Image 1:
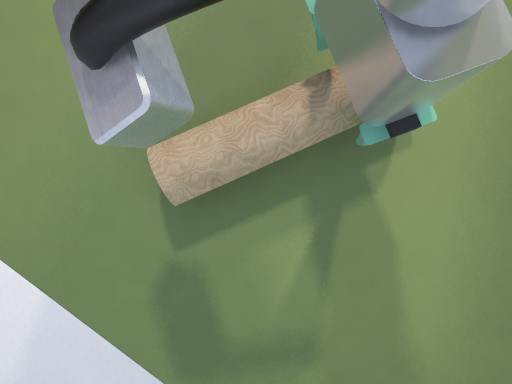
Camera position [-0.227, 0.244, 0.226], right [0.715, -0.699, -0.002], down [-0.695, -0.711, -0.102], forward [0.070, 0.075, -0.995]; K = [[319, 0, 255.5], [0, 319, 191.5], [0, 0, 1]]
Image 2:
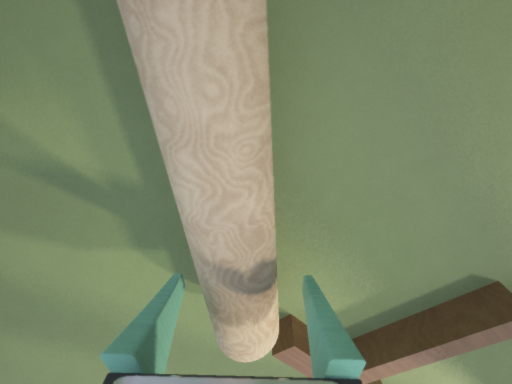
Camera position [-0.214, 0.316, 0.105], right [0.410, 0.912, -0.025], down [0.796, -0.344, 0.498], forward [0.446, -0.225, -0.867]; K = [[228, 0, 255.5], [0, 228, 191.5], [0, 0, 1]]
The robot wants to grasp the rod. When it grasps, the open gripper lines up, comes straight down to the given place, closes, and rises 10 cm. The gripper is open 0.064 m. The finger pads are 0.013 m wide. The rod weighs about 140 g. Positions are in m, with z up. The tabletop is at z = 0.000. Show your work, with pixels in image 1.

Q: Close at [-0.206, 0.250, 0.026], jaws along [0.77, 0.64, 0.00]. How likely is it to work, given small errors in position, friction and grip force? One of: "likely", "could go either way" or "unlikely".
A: Open fingertips: [270, 246] and [279, 145]
Their height above the table: 0.026 m
Way in: a finger hits the rod at [272, 132].
Answer: unlikely
